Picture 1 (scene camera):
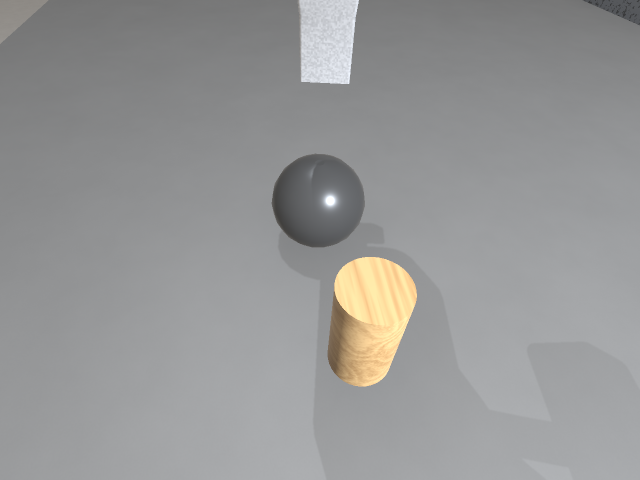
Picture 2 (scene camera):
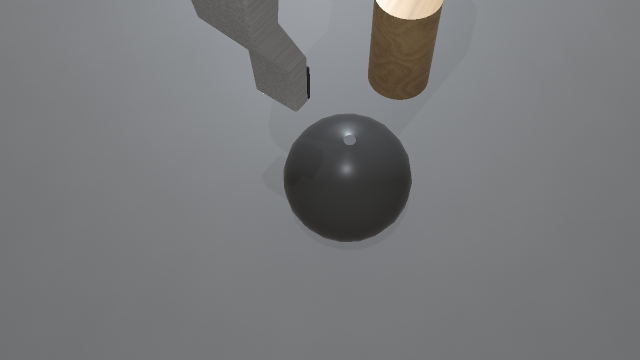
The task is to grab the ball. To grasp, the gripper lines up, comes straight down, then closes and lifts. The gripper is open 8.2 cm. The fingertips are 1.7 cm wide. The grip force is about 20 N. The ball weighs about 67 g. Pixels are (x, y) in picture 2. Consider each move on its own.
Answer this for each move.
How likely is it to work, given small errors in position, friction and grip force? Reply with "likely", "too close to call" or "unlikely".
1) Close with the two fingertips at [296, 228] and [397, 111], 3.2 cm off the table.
likely
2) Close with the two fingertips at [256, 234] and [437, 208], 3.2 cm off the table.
too close to call
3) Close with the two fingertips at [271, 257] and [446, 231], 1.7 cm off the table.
unlikely
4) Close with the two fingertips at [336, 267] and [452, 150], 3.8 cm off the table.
unlikely
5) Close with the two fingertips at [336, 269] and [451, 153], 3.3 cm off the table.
unlikely
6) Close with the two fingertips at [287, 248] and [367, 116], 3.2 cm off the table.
likely
